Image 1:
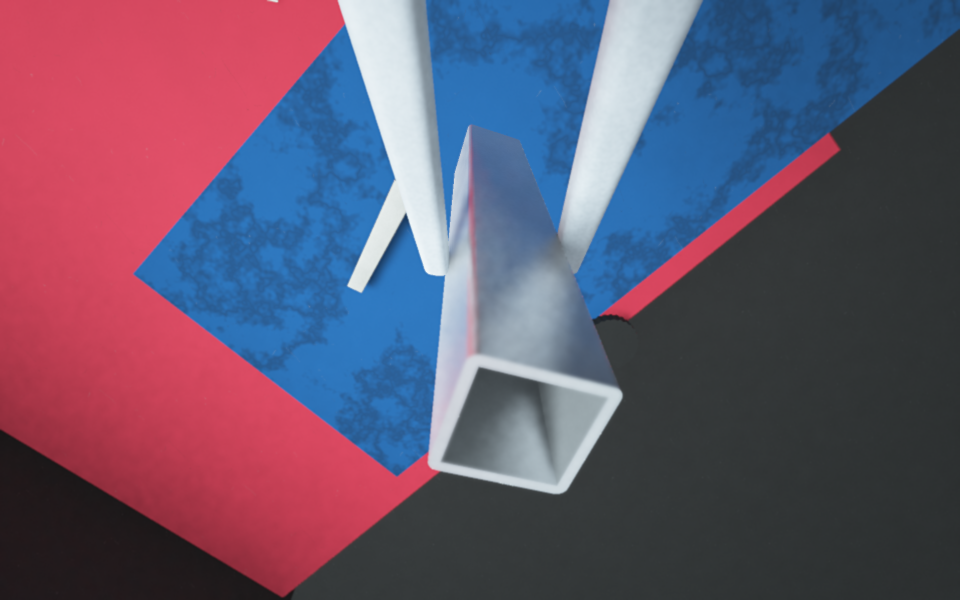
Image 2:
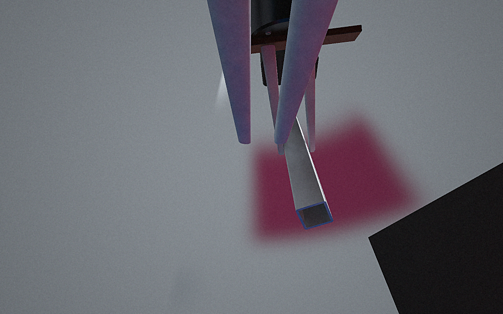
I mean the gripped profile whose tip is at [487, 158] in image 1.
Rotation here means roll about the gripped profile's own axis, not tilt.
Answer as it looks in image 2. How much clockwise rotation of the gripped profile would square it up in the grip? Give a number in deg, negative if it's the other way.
18

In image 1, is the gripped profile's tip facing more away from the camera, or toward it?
Away
